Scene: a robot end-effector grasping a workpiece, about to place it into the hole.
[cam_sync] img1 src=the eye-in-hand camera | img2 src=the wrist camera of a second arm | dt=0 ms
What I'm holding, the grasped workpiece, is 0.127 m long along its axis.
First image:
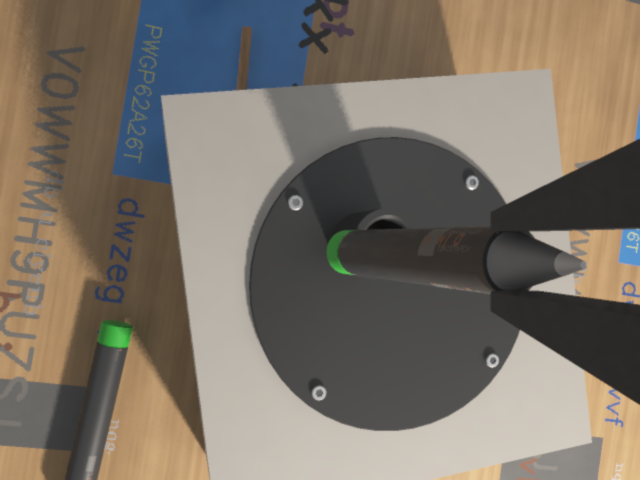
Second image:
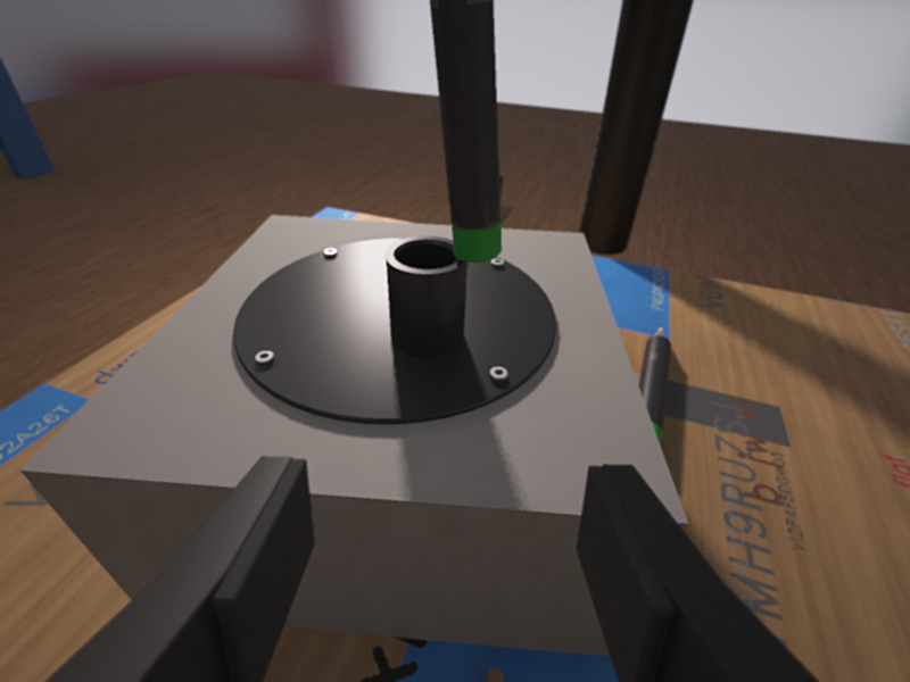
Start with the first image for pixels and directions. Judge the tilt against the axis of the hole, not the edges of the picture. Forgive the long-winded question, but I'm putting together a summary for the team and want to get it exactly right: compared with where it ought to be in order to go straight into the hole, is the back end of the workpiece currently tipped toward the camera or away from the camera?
Away

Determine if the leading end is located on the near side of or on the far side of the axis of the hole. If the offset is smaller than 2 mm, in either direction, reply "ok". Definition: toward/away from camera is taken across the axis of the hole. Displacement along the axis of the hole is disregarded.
Near side

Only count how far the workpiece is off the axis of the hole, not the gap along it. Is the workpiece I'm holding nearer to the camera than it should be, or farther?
It's nearer than it should be.
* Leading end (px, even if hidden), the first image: [345, 251]
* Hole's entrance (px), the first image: [388, 244]
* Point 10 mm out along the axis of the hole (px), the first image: [397, 245]
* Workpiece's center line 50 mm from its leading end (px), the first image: [405, 255]
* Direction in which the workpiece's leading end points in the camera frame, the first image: [-0.35, 0.00, 0.94]
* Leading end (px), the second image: [478, 253]
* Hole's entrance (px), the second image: [426, 253]
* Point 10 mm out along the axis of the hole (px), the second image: [426, 227]
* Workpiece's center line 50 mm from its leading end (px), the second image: [468, 99]
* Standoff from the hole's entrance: 1.1 mm
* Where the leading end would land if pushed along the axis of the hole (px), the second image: [477, 255]
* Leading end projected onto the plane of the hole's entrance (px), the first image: [345, 251]

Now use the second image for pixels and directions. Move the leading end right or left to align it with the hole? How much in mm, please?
Left, 18.6 mm
